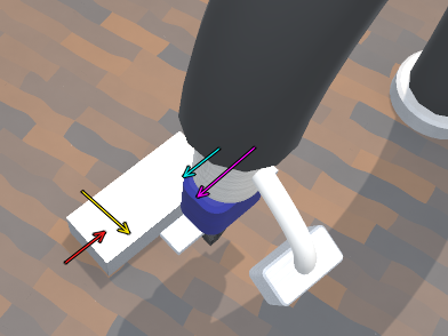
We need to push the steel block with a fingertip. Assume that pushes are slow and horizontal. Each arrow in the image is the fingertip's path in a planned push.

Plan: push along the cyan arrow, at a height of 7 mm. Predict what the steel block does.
It slides along with almost no turn.
